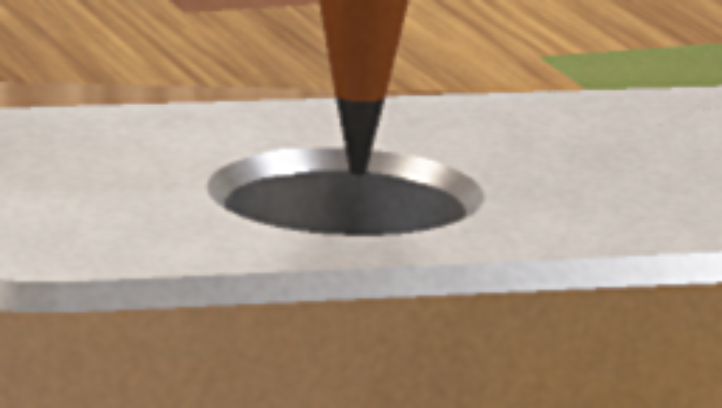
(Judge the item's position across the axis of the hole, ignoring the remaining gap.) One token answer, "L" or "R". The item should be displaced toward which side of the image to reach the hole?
L
